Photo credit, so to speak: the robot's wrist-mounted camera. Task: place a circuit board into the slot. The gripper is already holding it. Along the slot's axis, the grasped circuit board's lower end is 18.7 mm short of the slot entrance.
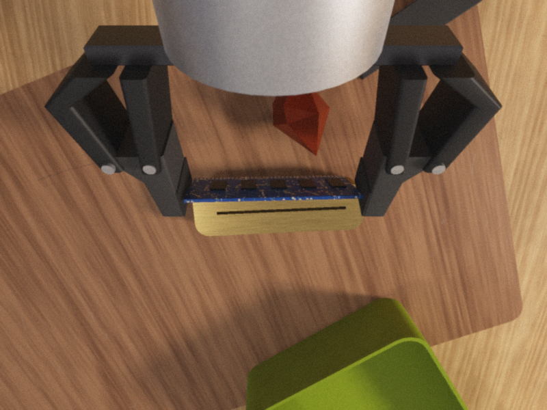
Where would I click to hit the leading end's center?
(269, 177)
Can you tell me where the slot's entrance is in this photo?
(281, 210)
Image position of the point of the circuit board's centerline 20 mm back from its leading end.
(272, 188)
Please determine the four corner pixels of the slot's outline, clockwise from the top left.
(218, 211), (343, 206), (343, 209), (219, 214)
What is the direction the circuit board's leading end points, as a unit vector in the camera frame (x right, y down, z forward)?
[-0.08, -0.33, 0.94]
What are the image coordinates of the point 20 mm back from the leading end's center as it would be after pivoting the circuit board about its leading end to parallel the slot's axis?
(271, 188)
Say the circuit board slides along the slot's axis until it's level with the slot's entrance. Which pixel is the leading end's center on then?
(268, 170)
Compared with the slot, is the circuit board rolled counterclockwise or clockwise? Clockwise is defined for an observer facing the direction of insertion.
clockwise
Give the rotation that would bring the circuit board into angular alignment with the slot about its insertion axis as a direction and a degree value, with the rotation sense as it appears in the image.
anticlockwise 1.9 deg
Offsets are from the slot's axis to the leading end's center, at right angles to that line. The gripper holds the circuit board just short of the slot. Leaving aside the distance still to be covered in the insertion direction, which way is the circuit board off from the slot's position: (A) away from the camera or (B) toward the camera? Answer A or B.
B
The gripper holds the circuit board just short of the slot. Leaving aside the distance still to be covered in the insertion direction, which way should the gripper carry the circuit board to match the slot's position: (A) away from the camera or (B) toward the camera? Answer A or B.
A
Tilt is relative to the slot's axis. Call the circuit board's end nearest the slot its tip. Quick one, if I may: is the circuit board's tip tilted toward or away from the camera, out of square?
Toward
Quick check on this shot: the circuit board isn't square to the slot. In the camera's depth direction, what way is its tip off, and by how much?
Toward the camera, 1.7°
